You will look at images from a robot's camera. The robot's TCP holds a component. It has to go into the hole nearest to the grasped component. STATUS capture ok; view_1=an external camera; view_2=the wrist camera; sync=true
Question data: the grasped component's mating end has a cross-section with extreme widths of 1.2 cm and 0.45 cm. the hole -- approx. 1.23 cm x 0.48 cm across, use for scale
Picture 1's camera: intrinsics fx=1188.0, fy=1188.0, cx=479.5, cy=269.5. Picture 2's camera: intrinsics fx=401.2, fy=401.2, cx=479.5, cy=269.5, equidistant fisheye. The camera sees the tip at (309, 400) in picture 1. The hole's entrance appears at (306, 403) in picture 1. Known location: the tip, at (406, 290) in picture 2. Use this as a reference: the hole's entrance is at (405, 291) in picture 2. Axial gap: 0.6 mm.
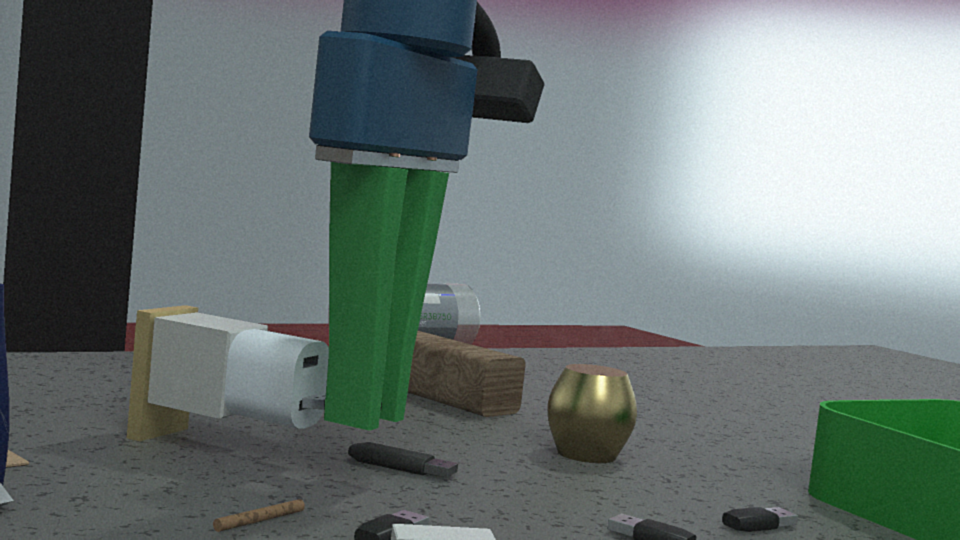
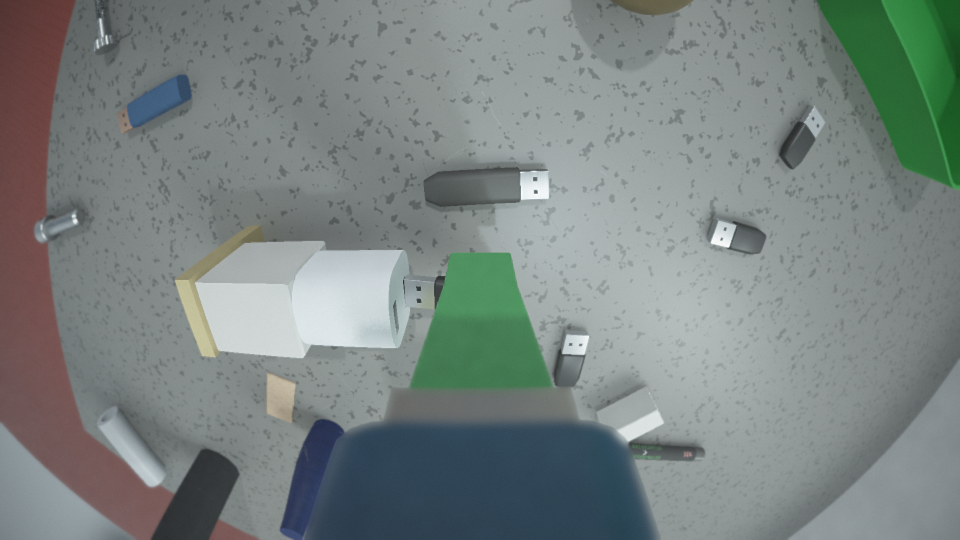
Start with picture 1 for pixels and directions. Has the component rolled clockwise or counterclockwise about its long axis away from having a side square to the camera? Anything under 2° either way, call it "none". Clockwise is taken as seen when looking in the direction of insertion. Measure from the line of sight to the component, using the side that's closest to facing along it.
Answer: counterclockwise
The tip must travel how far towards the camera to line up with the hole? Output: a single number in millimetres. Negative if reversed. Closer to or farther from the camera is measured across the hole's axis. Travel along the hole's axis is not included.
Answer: 1.0
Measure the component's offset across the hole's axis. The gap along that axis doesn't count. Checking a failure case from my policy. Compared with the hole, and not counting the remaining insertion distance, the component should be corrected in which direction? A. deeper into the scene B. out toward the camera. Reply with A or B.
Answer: B
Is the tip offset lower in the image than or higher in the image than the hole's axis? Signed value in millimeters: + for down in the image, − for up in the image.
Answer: -1.6
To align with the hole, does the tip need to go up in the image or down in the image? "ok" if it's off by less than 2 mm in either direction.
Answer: ok
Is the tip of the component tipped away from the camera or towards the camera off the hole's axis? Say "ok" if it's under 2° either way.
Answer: away
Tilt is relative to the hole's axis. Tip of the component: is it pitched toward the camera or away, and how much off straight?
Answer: Away, 4°
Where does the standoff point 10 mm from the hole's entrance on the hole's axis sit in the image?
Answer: (325, 407)
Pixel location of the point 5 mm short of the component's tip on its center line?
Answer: (319, 401)
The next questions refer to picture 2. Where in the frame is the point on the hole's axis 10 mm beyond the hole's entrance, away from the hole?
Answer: (430, 292)
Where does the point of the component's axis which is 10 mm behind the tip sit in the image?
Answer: (431, 293)
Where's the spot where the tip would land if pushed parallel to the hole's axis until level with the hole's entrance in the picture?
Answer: (404, 290)
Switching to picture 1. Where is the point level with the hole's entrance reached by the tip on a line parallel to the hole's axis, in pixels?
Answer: (308, 400)
